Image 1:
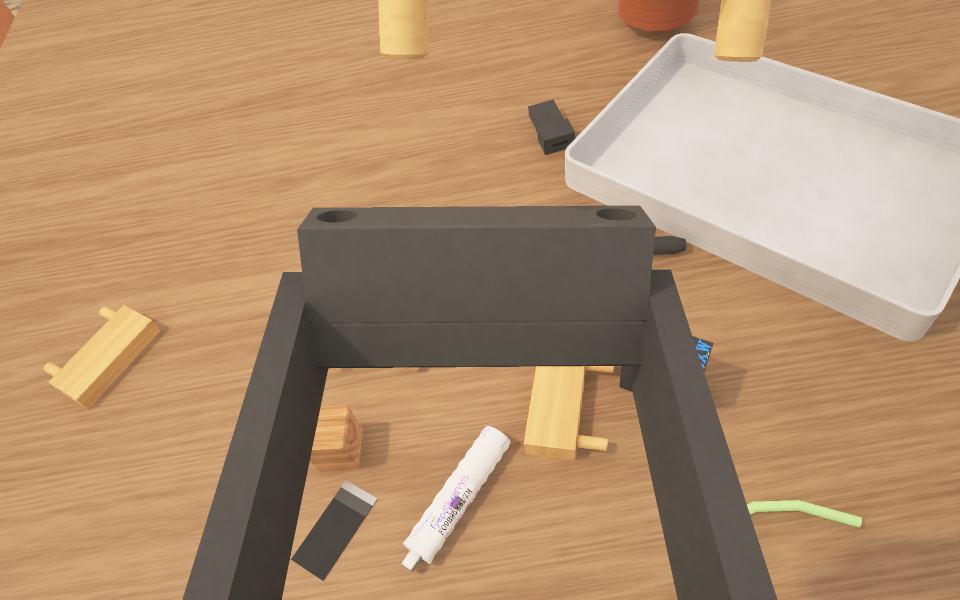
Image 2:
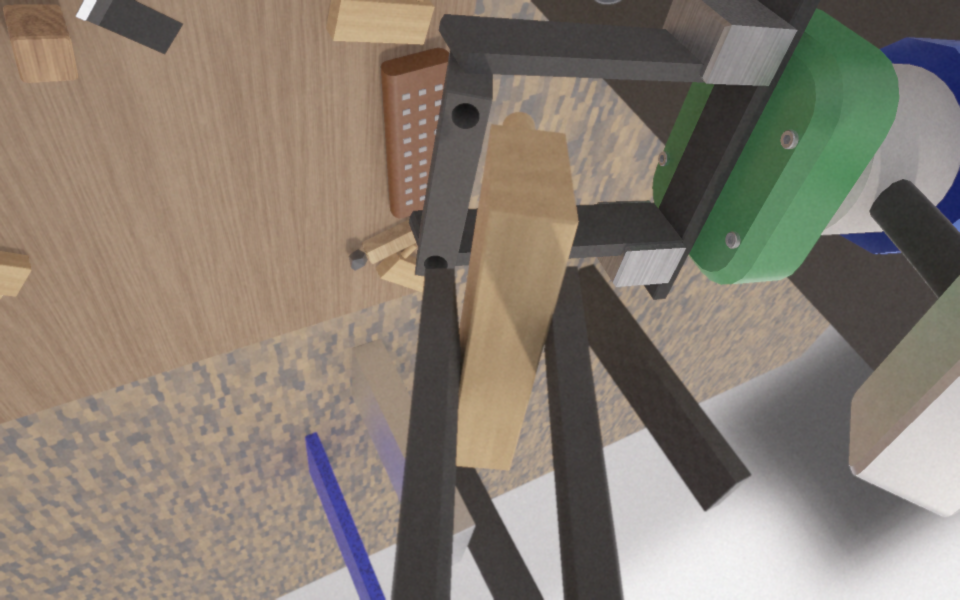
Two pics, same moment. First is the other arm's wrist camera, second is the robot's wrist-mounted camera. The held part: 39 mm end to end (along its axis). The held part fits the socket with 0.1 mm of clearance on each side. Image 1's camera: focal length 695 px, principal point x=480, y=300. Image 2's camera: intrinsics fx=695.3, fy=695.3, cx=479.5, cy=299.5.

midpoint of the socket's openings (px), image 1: x=476, y=215
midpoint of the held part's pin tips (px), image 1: x=573, y=59
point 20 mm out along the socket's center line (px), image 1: x=475, y=78
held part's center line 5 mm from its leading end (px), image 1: x=576, y=16
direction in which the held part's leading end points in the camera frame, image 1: [-0.01, 0.92, 0.40]
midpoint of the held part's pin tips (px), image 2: x=500, y=221
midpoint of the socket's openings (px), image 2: x=449, y=196
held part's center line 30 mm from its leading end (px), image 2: x=501, y=325
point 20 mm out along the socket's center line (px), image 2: x=445, y=250
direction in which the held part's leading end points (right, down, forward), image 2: [0.02, -0.67, 0.74]
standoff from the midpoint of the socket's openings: 23.3 mm
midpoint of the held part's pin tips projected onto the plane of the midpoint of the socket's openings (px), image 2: x=499, y=158
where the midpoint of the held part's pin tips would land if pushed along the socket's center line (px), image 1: x=565, y=234
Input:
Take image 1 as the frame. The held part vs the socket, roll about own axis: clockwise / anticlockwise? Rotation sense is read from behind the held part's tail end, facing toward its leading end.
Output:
anticlockwise
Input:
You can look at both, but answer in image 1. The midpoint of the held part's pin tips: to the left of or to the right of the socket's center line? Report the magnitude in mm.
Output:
right, 13.0 mm
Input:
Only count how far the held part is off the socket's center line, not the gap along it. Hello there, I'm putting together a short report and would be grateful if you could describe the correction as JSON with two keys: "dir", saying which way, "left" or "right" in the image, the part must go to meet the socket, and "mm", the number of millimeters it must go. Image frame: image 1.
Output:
{"dir": "left", "mm": 13.0}
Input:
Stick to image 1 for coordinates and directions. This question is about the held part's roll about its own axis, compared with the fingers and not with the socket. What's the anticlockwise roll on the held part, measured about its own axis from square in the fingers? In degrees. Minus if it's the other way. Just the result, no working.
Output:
-9
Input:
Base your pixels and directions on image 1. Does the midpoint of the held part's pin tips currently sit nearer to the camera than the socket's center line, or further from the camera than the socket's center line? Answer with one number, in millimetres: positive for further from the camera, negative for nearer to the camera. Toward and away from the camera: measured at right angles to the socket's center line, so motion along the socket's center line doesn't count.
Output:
-8.6
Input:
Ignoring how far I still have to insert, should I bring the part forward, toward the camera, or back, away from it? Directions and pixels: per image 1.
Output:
I should bring it back.
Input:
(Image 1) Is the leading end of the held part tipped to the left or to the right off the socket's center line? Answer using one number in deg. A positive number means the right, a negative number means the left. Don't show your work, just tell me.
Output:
-1
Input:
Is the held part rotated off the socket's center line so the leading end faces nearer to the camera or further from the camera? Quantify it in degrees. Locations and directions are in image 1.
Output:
nearer, 1°
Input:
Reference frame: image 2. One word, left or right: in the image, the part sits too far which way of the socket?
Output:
right
